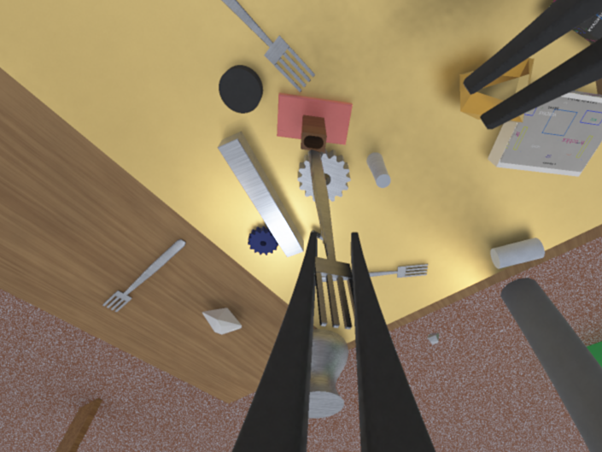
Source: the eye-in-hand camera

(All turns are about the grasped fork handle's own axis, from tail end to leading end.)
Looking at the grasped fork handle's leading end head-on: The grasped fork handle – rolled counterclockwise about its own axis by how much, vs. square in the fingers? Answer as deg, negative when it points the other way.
22
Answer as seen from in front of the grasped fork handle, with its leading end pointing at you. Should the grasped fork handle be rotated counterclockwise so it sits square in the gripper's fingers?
no
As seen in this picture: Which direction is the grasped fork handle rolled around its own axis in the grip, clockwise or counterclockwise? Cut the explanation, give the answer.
clockwise
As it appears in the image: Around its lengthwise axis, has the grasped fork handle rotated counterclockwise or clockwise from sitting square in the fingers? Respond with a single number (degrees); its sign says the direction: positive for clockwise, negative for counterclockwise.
22
